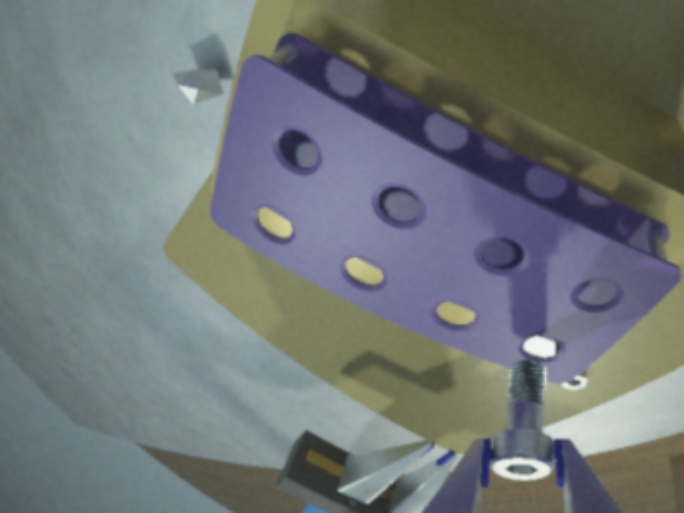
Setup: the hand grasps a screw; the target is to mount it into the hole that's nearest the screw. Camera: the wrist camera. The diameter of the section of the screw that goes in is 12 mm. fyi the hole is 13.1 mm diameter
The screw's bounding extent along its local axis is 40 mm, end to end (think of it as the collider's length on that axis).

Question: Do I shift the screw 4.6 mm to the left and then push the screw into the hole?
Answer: Not yet. That move goes the wrong way. Shift the screw 4.6 mm to the right. Then push it straight in.
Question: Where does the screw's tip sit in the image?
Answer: [528, 368]
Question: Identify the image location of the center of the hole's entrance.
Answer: [542, 349]
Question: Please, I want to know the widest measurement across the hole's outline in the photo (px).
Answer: 37
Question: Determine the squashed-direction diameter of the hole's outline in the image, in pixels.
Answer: 21
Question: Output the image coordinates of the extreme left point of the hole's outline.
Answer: [523, 349]
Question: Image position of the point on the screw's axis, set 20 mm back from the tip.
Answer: [525, 416]
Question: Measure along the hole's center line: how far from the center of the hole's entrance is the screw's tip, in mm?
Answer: 8.4 mm
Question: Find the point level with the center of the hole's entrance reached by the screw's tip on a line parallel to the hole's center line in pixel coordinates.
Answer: [529, 349]
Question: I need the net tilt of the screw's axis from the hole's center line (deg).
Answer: 0
